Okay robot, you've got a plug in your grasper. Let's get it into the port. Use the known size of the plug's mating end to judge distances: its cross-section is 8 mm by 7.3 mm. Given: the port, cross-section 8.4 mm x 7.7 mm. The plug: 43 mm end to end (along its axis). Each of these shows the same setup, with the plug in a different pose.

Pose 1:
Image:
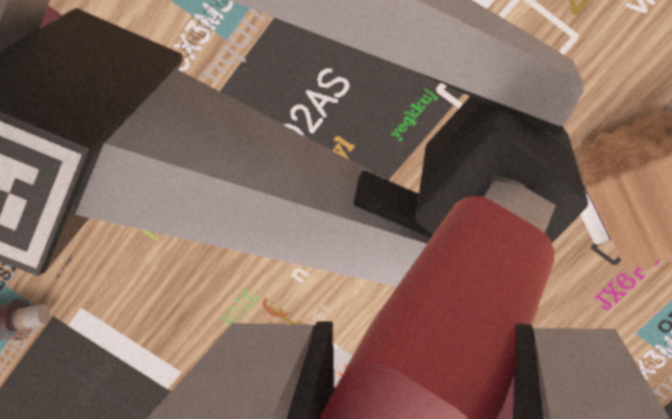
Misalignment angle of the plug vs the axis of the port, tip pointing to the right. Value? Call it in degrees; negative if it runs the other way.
13

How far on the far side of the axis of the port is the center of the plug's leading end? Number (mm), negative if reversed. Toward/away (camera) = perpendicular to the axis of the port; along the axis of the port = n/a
-0.9

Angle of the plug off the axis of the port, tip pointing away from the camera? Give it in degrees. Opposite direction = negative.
5

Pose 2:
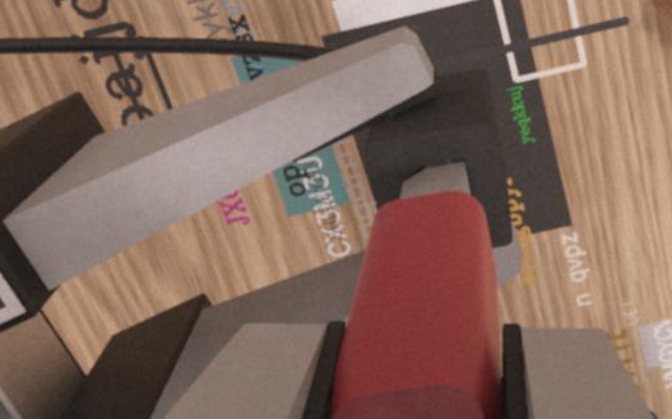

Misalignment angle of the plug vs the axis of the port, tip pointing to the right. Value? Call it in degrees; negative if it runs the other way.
0

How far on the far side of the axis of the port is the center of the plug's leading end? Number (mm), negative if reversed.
-0.1

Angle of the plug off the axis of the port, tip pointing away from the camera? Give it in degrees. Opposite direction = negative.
0

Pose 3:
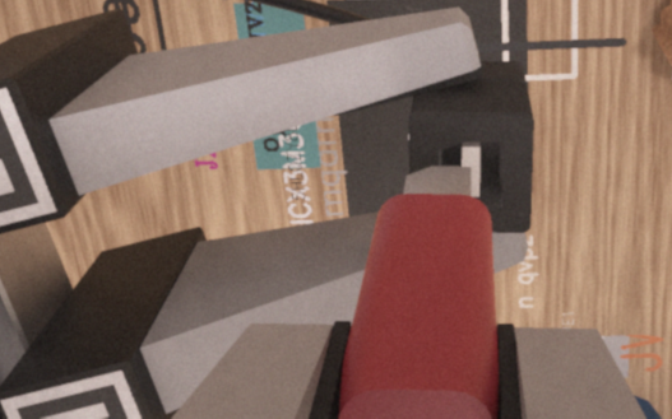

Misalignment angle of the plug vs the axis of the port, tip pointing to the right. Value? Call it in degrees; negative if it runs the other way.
0

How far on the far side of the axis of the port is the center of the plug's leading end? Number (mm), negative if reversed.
0.8

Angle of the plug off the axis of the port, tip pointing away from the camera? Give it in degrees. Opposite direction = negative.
0

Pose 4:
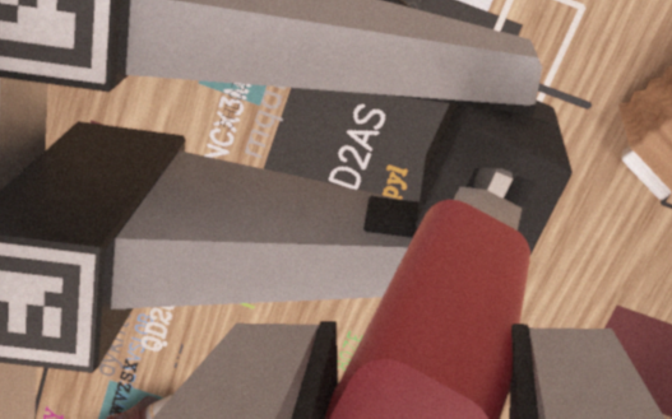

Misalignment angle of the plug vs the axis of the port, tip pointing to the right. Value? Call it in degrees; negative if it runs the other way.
7

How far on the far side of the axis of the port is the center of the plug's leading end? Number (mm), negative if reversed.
-0.7

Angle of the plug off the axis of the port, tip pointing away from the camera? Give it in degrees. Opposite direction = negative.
5

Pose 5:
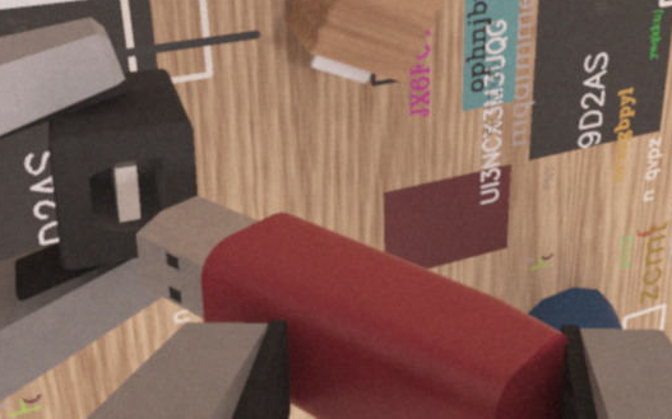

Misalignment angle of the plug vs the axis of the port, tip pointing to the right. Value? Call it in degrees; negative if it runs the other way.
-29

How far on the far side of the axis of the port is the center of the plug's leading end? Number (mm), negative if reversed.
0.7

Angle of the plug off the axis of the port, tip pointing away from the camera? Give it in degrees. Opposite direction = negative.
-5

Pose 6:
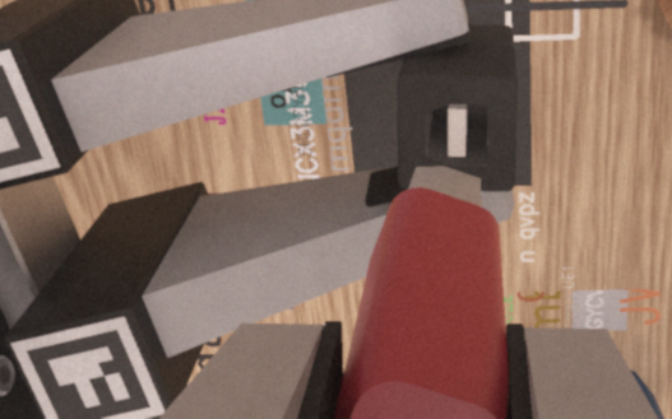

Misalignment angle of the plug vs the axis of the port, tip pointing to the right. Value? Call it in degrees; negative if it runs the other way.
-1

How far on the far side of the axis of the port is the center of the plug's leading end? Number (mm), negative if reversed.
3.5

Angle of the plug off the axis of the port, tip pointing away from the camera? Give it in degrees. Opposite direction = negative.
3
